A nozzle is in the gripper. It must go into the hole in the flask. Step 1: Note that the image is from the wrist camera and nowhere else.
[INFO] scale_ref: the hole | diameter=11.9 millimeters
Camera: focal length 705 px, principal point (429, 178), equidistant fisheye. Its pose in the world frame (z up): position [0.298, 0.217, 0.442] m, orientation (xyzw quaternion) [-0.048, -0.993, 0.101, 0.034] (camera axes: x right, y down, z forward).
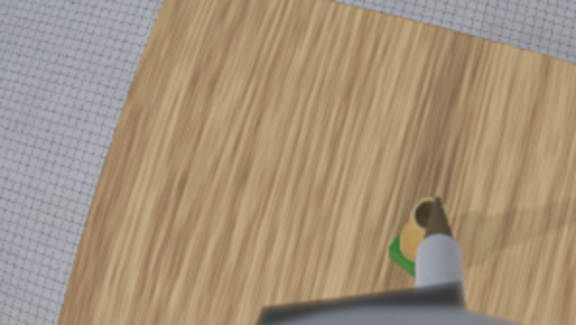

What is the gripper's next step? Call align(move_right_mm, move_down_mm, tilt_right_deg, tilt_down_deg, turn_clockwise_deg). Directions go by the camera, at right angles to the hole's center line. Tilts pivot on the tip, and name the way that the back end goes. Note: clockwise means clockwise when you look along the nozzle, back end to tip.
align(-0.8, 0.2, 3, -31, 0)
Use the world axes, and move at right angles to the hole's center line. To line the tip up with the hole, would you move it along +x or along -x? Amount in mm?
+x, 0.8 mm
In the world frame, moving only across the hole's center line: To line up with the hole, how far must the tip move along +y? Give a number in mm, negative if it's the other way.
0.1
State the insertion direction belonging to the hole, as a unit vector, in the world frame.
[0.00, 0.00, -1.00]
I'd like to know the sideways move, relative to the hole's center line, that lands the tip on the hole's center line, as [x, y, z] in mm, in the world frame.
[0.8, 0.1, 0.0]
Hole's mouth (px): (429, 215)
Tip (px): (437, 199)
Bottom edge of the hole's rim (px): (429, 229)
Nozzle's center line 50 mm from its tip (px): (439, 262)
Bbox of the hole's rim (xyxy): [414, 200, 444, 229]
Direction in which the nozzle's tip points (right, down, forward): [0.00, -0.33, 0.94]
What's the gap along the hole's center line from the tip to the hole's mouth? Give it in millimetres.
Hard to tell when looking along the axis: about 19 to 48 mm. A side view would settle it.
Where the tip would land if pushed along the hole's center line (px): (431, 214)
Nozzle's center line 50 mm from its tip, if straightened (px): (449, 168)
